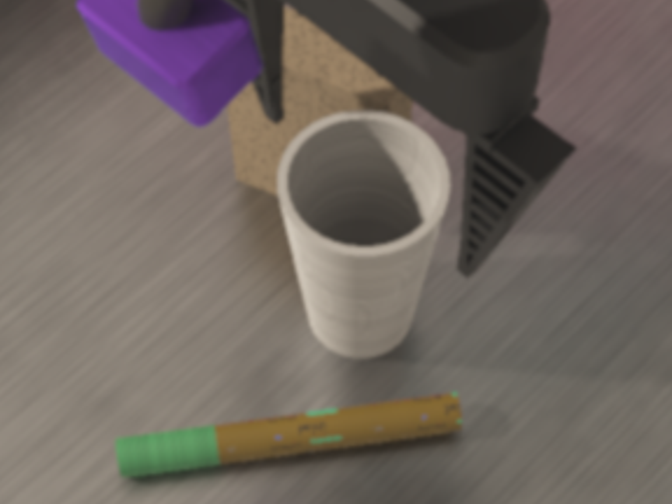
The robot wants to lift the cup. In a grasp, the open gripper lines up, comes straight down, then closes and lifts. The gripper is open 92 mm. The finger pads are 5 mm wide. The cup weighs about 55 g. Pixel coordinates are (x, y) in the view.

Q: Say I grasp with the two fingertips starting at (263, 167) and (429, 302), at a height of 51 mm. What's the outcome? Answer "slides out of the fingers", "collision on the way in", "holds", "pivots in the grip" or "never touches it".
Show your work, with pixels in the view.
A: Way in: clear.
The fingers overlap it by 48 mm from their tips.
Width at the pads: 62 mm
Once gripped, the pads press on it head-on.
Weight: about 55 g
Center of mass: (361, 253), 2 mm horizontally from the middle of where it's gripped
The pads can hold that.
Answer: holds
